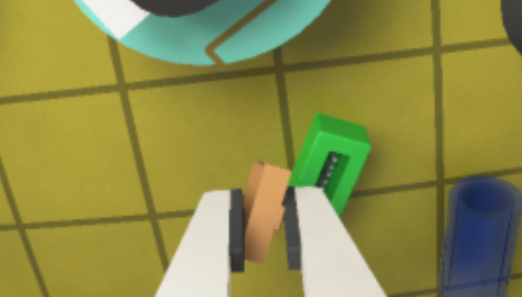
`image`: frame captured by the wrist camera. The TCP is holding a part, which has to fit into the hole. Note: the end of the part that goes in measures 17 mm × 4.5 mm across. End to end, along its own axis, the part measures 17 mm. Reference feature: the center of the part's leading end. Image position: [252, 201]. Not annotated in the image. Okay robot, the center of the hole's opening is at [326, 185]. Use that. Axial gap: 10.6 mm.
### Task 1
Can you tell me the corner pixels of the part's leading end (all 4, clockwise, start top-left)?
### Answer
[254, 159], [274, 165], [251, 242], [230, 237]
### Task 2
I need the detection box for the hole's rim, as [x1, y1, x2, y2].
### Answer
[302, 150, 351, 218]
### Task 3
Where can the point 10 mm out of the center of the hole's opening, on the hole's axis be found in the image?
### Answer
[330, 211]
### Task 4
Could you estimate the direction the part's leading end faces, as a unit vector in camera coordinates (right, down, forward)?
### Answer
[-0.21, 0.07, 0.97]
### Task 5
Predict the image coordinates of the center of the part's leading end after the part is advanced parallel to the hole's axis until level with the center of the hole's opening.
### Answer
[252, 174]
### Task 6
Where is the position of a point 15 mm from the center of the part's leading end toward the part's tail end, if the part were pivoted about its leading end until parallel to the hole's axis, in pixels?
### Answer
[252, 245]
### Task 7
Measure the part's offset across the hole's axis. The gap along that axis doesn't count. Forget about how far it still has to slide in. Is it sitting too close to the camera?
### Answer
Yes
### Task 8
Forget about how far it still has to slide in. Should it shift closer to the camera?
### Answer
No
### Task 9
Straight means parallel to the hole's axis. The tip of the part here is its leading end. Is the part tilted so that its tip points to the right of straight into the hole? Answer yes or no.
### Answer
no
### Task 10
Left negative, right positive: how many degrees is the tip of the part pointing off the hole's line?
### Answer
-10°
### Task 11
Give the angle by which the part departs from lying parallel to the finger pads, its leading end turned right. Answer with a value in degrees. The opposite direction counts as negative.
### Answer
-8
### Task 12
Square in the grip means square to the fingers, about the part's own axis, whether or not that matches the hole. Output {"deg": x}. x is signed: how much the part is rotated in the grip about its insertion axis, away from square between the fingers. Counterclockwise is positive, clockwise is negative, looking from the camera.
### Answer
{"deg": -19}
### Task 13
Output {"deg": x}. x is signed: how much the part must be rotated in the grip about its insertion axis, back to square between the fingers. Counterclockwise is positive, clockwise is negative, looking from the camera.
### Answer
{"deg": 19}
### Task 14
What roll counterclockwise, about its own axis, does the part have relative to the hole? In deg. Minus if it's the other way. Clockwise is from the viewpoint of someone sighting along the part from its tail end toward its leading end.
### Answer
-1
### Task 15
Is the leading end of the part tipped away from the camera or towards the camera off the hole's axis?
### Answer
Away
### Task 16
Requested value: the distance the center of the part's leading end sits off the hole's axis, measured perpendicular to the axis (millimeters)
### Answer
16.7 mm
